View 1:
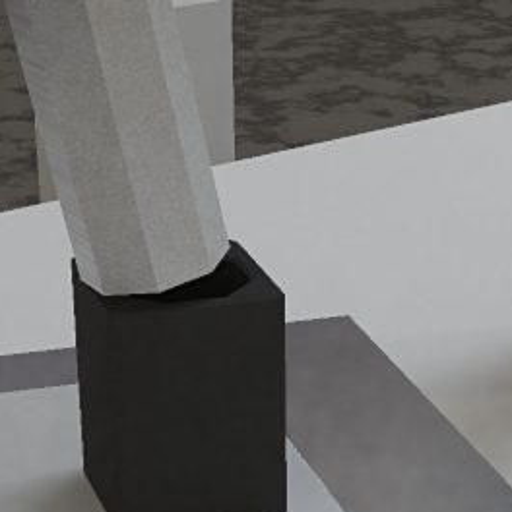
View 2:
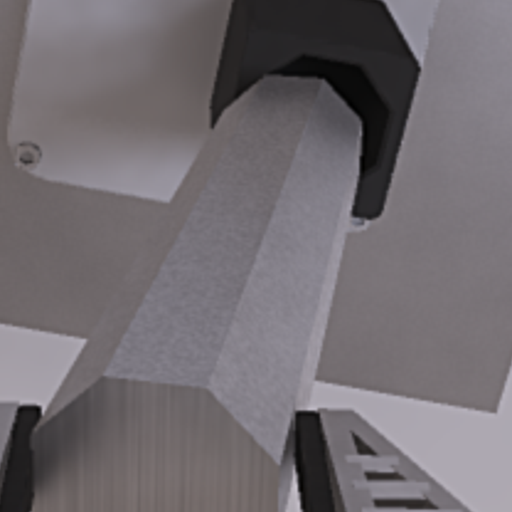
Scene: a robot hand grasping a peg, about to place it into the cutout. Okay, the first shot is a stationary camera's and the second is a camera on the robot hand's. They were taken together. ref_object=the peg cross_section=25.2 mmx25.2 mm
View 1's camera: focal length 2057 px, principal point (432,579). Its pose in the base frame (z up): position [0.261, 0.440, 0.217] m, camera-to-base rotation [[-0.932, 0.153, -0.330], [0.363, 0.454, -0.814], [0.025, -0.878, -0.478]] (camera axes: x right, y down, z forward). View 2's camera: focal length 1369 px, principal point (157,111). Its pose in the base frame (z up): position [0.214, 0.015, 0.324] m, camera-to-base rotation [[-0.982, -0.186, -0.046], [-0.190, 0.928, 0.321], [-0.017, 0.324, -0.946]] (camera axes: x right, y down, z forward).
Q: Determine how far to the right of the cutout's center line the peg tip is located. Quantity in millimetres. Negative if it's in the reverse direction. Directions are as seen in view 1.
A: -4

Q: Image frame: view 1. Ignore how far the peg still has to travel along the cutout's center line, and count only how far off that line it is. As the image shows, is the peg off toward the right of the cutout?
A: No

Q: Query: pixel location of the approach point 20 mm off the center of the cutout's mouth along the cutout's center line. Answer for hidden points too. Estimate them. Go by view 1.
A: (171,168)

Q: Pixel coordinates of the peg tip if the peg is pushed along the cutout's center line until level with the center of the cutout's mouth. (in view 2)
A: (289,137)

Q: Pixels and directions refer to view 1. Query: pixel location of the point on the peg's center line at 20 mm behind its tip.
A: (128,158)

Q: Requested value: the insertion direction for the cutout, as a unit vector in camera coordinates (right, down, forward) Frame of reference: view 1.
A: [-0.03, 0.88, 0.48]

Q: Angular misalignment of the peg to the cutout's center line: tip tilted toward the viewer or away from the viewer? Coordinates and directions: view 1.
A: away

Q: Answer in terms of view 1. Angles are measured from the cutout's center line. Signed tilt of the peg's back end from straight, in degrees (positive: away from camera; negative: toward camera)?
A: -2°

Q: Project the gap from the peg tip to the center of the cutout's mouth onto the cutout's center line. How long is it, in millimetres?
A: 4 mm

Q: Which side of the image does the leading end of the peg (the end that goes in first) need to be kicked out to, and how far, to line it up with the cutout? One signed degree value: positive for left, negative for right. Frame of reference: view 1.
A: 11°

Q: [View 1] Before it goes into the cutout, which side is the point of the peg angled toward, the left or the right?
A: It's angled toward the right.

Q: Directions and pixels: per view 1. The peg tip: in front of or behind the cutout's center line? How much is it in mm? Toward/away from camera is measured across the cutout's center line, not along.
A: 4 mm in front

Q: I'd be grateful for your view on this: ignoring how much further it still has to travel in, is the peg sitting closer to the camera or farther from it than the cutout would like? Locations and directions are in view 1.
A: closer

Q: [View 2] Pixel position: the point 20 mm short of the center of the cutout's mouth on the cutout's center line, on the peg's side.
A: (326,166)

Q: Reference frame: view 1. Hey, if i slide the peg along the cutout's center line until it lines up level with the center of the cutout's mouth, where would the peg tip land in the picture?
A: (156,282)

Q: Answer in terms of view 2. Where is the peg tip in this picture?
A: (290,143)

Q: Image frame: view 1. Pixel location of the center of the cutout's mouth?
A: (175,274)

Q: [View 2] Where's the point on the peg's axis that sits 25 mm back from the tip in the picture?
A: (273,188)

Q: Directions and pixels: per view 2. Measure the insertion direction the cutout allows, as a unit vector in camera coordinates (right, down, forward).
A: [0.02, -0.32, 0.95]

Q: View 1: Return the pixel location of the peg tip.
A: (155,263)

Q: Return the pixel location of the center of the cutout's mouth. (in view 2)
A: (316,127)

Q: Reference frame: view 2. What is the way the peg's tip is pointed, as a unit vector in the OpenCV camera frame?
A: [0.21, -0.27, 0.94]
